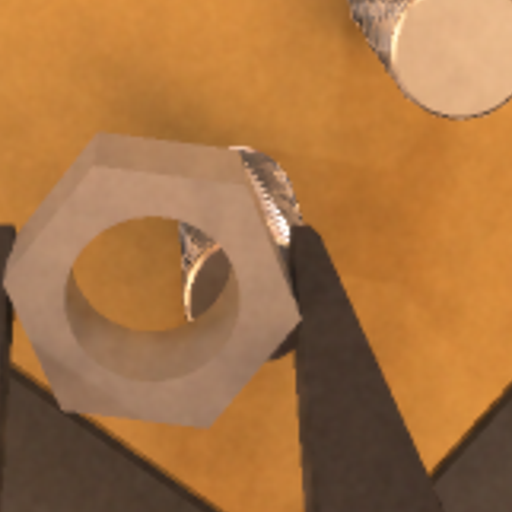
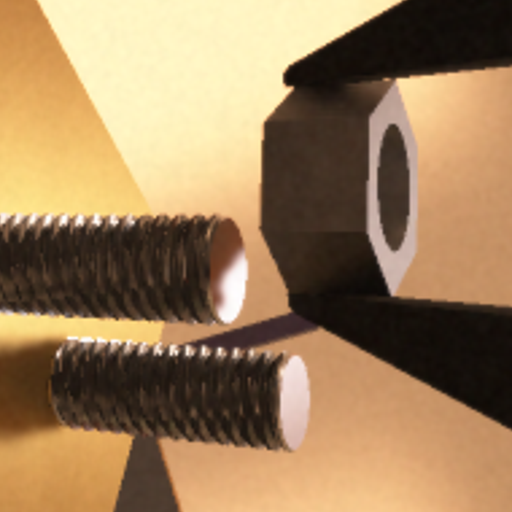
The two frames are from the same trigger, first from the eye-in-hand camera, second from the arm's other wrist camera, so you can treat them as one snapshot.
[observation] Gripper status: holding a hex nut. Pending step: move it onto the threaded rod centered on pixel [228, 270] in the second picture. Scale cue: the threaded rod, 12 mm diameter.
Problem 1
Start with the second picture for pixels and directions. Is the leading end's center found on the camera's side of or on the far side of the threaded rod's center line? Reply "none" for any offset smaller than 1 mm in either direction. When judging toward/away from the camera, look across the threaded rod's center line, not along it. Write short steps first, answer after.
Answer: The second picture: leading end at (290, 188), threaded rod at (228, 270)
The first picture: leading end at (151, 255), threaded rod at (253, 300)
Let g be the gap along the axis, d the offset away from the second picture's camera, and s the offset downward in the second picture
s ≈ -8.7 mm
In the second picture it looks 6.1 mm out along the axis: 0.94 g + 0.33 d + 0.01 s = 6.1
In the first picture it looks -4.9 mm out along the axis: 0.36 g - 0.91 d + 0.19 s = -4.9
Solving: g = 4.7 mm, d = 5.4 mm
Final answer: far side
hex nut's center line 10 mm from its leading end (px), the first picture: (152, 299)
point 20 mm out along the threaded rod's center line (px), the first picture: (271, 399)
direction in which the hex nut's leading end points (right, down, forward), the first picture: [0.00, -0.26, 0.97]
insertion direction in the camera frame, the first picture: [0.00, -0.26, 0.97]
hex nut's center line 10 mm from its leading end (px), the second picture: (392, 187)
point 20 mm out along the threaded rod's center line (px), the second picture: (439, 276)
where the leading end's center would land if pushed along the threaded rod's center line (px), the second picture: (245, 188)
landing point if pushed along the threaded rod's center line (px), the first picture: (151, 236)
